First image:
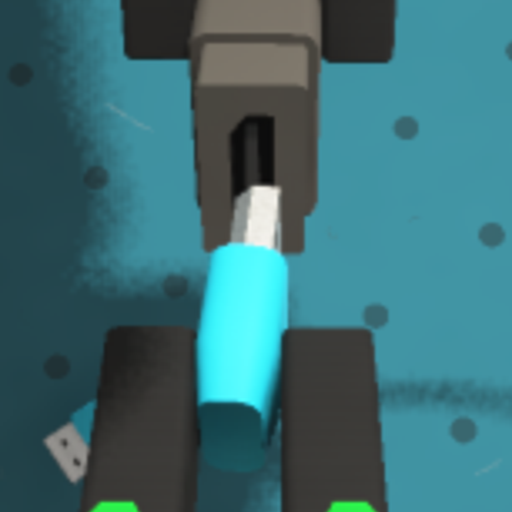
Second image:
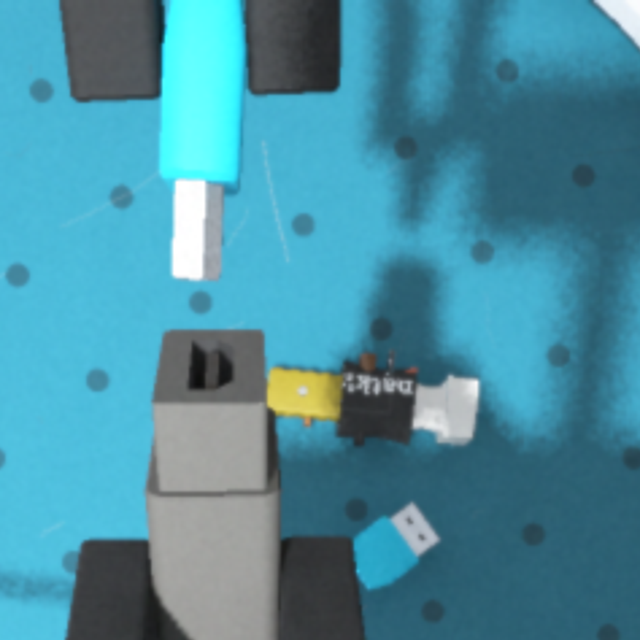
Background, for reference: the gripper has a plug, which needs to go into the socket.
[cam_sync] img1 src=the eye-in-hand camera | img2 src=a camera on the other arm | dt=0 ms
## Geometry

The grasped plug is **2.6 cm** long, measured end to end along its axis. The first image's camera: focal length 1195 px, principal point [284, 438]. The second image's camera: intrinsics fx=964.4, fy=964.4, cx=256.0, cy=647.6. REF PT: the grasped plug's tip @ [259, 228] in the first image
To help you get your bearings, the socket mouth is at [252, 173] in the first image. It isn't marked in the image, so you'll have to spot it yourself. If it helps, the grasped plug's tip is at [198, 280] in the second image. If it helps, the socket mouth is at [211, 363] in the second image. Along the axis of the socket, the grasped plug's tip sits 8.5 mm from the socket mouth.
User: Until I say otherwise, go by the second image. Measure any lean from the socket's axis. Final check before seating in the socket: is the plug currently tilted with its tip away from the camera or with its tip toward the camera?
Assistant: It is tilted with its tip 17° toward the camera.
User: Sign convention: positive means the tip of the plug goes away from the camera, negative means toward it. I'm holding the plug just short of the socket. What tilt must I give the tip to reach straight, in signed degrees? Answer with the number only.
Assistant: 17
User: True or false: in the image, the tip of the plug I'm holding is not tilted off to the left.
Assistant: False
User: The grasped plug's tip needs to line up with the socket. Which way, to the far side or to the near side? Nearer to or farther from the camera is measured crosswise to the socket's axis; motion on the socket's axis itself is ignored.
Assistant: Near side
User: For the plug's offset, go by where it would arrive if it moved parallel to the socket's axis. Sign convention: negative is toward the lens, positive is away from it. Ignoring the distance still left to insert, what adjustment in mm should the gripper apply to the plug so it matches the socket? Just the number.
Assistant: -2
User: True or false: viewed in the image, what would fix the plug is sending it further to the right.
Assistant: True
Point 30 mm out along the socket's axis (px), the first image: [239, 338]
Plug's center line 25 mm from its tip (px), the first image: [233, 427]
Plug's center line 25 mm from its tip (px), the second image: [209, 6]
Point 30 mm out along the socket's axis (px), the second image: [200, 45]
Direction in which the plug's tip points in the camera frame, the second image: [-0.06, 0.94, 0.35]
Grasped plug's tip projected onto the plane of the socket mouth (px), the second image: [201, 358]
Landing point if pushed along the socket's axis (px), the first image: [262, 187]
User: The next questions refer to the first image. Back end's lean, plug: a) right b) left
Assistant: b
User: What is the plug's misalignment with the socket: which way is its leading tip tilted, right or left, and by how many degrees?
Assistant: Right, 3 degrees
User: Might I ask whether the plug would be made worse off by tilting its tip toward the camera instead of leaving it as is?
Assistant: Yes
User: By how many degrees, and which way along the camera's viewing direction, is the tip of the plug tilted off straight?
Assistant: 18° toward the camera
